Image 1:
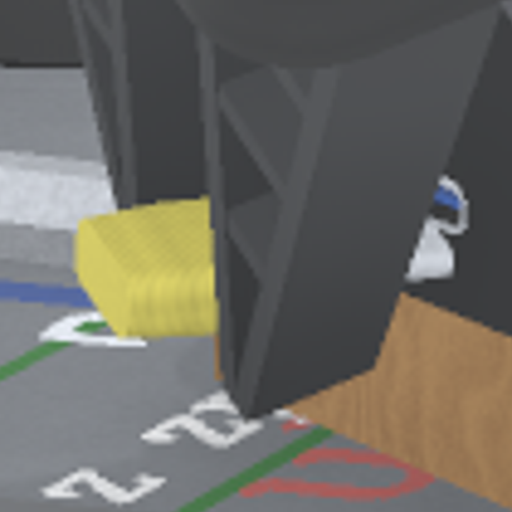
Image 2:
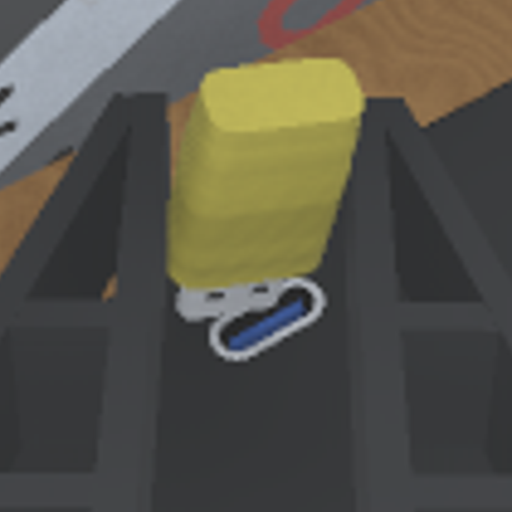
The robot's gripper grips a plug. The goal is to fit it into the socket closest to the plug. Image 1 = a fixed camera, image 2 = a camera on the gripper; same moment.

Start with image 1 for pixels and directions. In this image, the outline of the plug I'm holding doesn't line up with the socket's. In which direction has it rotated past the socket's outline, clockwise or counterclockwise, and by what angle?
Clockwise, 18°.

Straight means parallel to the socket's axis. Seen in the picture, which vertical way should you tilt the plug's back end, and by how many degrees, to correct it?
Down, 4°

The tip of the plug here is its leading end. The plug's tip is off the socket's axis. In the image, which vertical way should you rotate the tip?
Up

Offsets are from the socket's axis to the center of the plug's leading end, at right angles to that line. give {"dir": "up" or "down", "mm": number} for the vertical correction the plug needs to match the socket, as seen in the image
{"dir": "up", "mm": 2.9}

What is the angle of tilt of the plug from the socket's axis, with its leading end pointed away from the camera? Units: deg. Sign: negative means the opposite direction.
-6

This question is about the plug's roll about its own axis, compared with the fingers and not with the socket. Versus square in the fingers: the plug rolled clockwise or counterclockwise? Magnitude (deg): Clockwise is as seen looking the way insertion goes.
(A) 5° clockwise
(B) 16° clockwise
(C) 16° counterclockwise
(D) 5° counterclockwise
C

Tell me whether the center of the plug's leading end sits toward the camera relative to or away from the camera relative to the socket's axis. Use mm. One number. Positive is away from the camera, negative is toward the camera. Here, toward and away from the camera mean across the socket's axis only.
-1.4

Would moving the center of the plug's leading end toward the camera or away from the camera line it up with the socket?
away
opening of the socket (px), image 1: [432, 199]
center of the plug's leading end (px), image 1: [434, 239]
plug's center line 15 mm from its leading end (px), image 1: [248, 261]
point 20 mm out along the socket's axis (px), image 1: [199, 244]
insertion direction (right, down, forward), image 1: [0.82, -0.15, 0.56]
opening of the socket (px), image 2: [267, 318]
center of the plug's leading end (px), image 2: [227, 301]
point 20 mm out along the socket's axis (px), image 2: [278, 178]
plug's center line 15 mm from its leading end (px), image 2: [256, 192]
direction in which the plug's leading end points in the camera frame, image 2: [-0.18, 0.61, 0.77]
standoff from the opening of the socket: 1.3 mm
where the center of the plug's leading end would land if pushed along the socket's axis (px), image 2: [227, 310]
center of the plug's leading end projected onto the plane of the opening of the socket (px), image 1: [449, 236]

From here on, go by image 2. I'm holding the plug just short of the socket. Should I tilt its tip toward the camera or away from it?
Away from the camera.

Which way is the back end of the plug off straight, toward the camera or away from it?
Away from the camera, by 3°.
